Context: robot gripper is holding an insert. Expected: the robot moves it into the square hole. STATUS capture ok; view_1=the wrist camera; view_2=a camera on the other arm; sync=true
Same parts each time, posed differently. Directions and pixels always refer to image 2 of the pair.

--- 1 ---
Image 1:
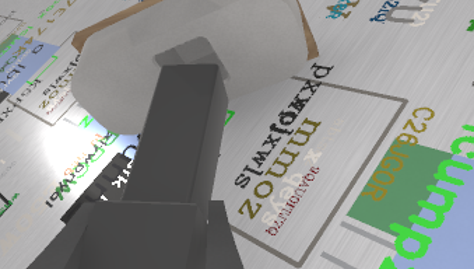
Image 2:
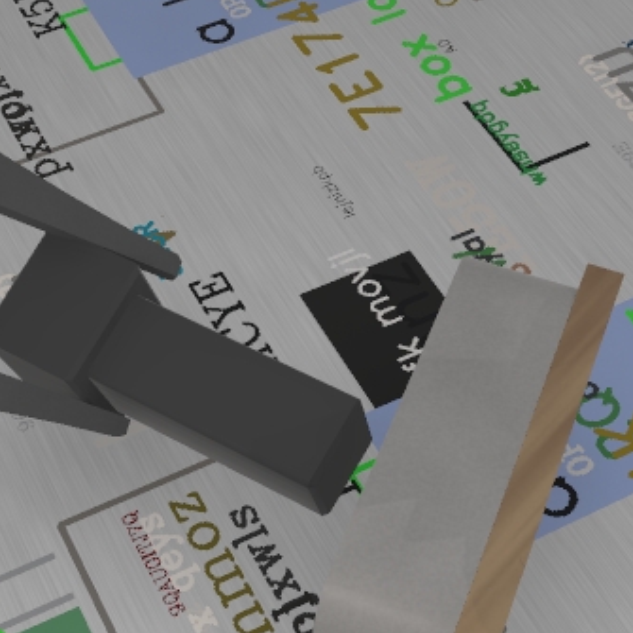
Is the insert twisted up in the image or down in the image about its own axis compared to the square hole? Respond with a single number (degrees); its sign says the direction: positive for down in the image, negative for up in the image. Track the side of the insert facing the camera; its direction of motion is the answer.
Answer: 16

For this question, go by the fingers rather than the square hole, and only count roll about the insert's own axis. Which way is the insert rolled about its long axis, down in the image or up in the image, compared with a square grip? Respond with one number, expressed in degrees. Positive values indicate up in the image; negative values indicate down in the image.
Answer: 12

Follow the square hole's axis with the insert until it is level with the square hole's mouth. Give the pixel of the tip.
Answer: x=382, y=474

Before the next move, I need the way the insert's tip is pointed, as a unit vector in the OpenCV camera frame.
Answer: [0.84, 0.46, -0.30]

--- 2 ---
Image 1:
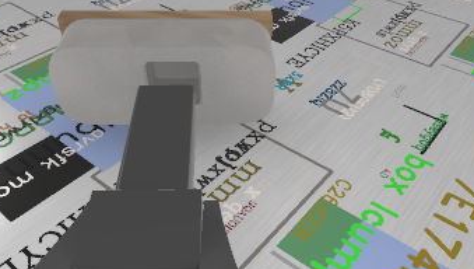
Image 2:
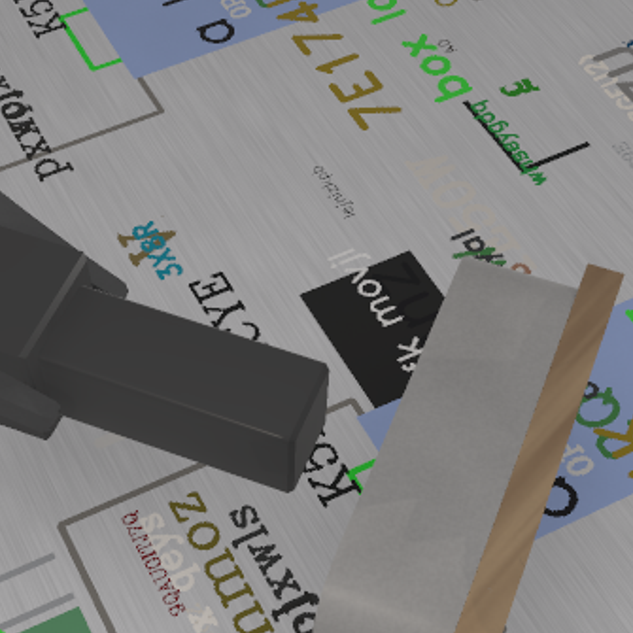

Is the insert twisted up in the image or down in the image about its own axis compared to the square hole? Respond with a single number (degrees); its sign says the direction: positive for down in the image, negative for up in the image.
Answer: 0

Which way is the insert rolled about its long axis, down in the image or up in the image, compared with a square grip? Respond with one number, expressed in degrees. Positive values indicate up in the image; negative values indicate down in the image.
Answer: 0

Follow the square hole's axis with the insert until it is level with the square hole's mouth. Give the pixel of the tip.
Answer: x=388, y=456

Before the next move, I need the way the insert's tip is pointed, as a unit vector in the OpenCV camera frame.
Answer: [0.93, 0.34, -0.18]

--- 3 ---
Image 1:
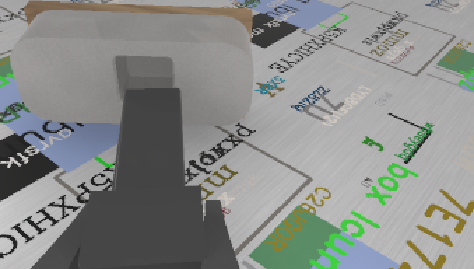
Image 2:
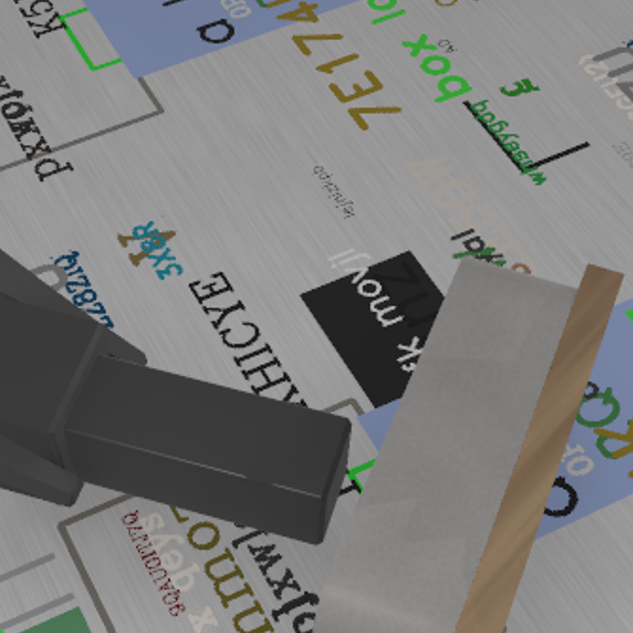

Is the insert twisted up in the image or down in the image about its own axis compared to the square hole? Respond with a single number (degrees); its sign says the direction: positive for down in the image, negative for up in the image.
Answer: 0

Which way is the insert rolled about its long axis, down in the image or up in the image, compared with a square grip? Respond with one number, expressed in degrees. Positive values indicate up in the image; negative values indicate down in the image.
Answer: -2

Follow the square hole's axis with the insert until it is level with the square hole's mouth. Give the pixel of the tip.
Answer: x=376, y=497

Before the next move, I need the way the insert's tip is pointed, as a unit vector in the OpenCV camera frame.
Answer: [0.95, 0.27, -0.14]

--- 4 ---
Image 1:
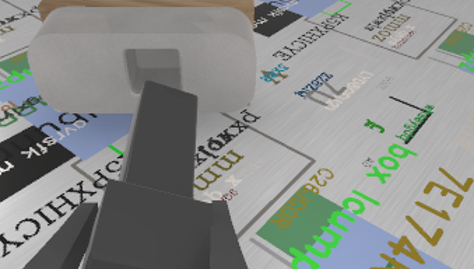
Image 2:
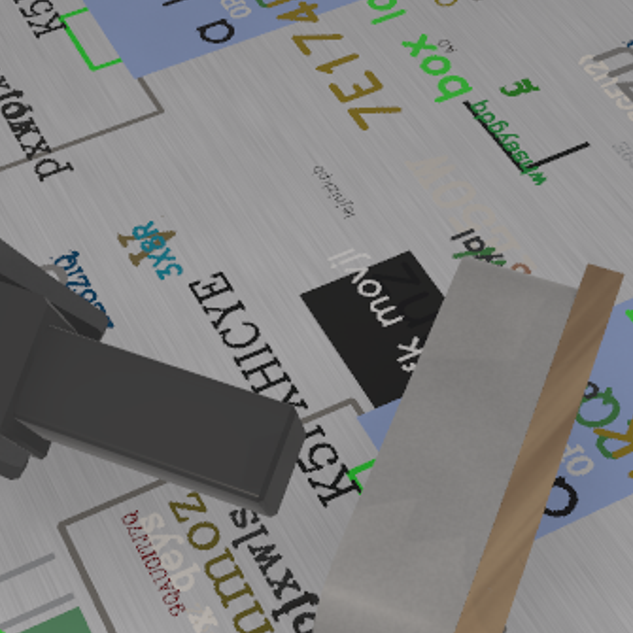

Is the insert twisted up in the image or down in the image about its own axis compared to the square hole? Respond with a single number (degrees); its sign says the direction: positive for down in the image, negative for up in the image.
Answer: 22

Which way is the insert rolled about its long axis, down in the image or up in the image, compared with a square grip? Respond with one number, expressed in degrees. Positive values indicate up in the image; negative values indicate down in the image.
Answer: -22

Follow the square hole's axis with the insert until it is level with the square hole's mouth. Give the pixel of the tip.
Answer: x=375, y=495

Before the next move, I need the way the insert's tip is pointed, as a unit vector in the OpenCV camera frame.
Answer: [0.93, 0.34, -0.18]

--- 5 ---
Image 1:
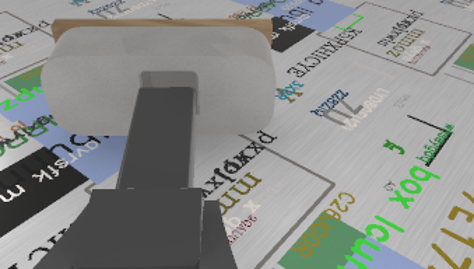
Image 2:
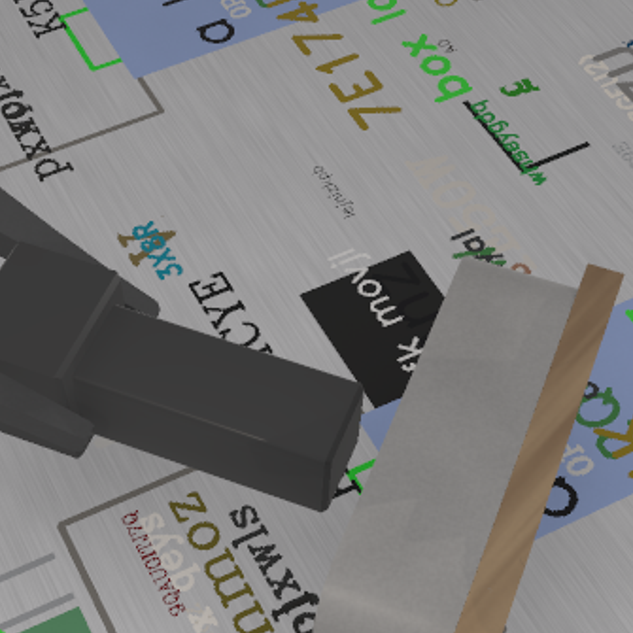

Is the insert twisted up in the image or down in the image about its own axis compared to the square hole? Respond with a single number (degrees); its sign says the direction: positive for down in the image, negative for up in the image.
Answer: 0

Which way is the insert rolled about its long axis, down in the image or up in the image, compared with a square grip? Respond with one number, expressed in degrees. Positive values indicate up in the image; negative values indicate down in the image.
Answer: 0

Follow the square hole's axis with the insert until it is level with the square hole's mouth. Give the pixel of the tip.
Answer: x=386, y=464

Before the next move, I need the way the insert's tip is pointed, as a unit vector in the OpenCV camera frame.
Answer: [0.93, 0.34, -0.18]
